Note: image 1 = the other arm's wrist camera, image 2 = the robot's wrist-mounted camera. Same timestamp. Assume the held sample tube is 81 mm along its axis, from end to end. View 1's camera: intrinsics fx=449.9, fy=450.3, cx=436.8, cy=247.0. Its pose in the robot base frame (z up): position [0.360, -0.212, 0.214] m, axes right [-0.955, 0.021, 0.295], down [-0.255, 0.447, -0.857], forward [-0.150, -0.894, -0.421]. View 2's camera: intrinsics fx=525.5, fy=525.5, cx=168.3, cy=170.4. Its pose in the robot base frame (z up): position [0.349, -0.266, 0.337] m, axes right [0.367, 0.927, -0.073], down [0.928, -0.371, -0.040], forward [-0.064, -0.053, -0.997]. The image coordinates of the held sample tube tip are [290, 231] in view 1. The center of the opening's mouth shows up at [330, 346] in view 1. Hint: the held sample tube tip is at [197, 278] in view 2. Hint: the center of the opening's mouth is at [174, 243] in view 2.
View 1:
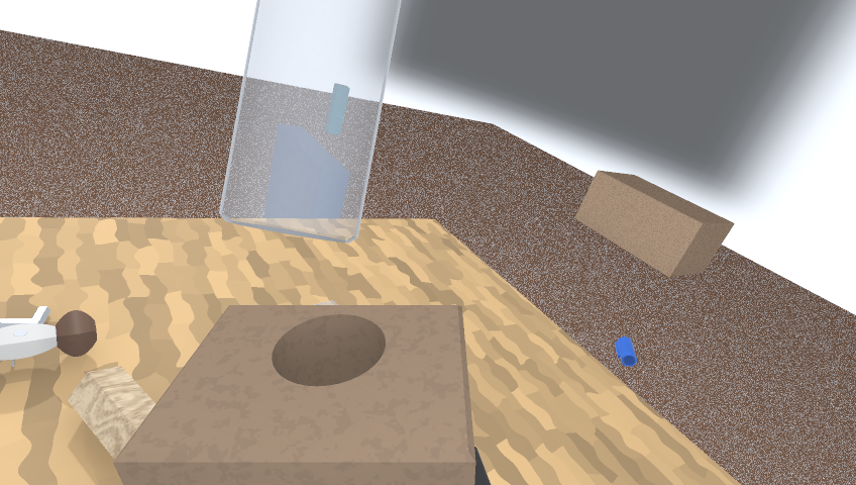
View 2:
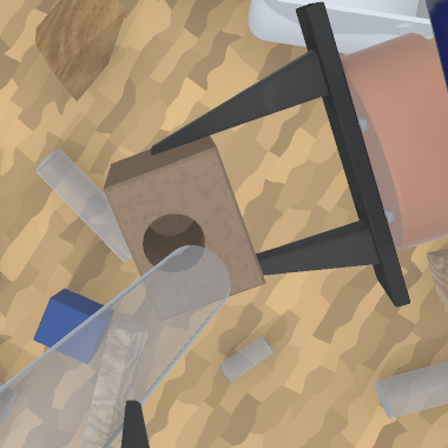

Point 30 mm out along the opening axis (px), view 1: [311, 202]
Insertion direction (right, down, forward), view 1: [0.00, 0.90, 0.44]
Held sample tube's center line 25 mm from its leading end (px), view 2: [160, 314]
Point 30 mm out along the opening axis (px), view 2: [178, 281]
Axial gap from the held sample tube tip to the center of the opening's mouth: 27.1 mm
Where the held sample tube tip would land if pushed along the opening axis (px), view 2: [190, 244]
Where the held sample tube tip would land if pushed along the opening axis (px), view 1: [311, 364]

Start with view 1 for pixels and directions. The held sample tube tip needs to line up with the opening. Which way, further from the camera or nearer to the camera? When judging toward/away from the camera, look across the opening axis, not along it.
Further

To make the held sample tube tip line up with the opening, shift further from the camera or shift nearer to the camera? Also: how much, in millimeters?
4.3 mm further

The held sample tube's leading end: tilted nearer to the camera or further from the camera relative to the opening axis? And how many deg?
21.2 degrees nearer

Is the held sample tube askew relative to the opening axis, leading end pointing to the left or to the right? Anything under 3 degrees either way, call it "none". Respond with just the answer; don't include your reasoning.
Left

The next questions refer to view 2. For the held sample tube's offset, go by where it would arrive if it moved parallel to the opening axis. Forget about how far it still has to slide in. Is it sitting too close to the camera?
No

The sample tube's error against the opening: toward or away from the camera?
Away
